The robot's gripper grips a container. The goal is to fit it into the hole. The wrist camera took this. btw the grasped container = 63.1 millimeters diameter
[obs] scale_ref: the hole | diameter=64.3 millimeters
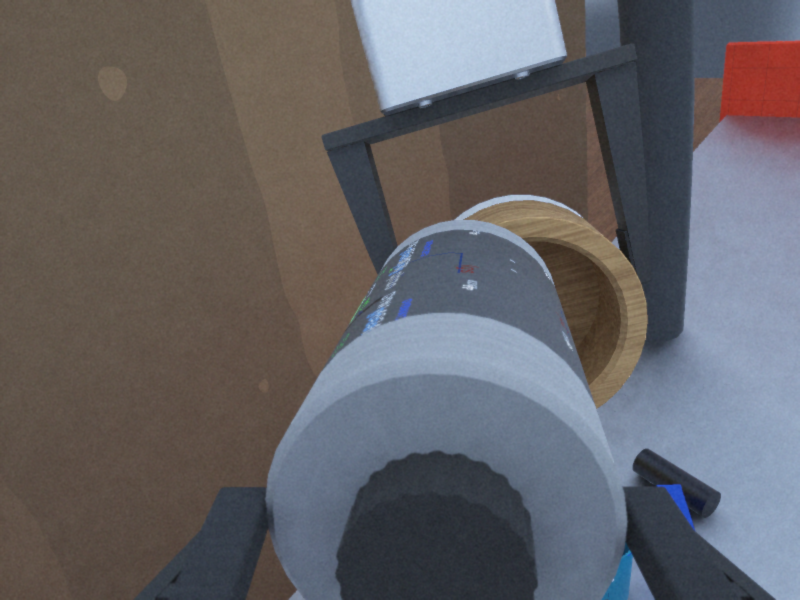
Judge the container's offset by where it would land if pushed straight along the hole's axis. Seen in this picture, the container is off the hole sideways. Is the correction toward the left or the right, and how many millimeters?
Toward the right, 21.3 mm
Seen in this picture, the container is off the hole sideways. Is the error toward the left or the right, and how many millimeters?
Toward the left, 21.3 mm
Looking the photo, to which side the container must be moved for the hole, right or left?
Right
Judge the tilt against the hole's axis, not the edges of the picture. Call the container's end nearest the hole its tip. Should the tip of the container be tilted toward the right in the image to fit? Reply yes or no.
no
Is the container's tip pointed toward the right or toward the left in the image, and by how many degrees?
Toward the right, 4°
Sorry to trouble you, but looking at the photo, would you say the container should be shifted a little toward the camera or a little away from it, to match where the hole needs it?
away
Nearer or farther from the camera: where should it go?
farther
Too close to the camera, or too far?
Too close.
